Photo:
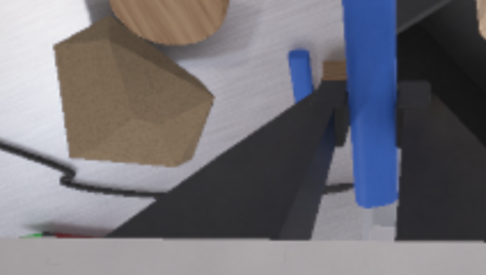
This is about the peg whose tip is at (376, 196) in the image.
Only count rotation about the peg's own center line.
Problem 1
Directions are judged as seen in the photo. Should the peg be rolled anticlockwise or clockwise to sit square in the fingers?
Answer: Clockwise
